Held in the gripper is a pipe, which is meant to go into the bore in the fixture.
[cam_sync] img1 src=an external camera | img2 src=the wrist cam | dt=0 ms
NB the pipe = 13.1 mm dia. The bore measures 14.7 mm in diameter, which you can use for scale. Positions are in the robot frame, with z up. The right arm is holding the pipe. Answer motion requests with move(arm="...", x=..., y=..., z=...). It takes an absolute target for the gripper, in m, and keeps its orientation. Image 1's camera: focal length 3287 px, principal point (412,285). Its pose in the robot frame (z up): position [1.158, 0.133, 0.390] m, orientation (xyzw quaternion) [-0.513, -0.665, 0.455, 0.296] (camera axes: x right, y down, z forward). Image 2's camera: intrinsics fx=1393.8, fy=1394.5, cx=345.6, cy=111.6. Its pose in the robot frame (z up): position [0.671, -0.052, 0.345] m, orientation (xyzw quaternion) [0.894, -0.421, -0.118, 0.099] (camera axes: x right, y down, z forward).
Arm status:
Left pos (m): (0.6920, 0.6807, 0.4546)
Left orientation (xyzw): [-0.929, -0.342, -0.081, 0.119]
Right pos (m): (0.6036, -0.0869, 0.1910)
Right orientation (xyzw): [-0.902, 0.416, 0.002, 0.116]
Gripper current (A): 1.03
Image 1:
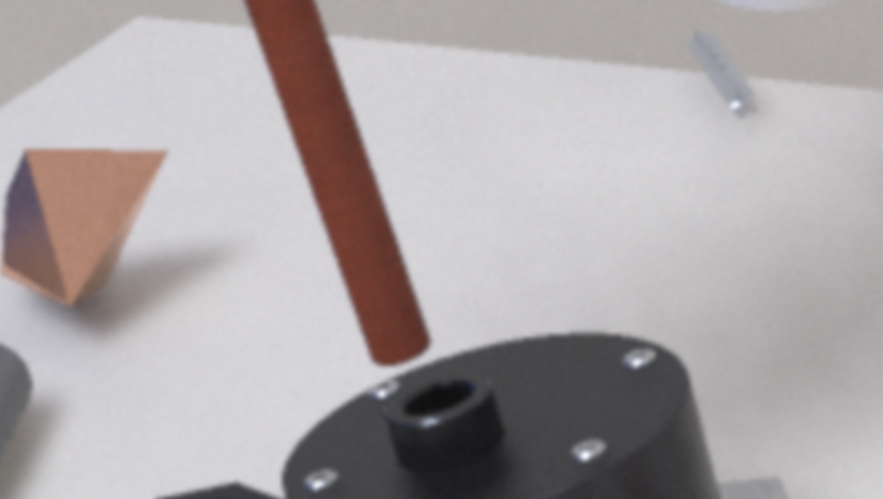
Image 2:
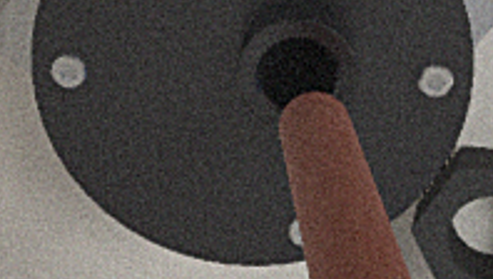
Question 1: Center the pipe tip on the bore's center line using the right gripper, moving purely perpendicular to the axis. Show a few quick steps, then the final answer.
Now at (0.6036, -0.0869, 0.1910)
Move by (0.0025, 0.0056, 0.0011)
x: 0.6036 + 0.0025 = 0.6061
y: -0.0869 + 0.0056 = -0.0813
z: 0.1910 + 0.0011 = 0.1921
Answer: move(arm="right", x=0.6061, y=-0.0813, z=0.1921)
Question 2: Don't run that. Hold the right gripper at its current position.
move(arm="right", x=0.6036, y=-0.0869, z=0.1910)
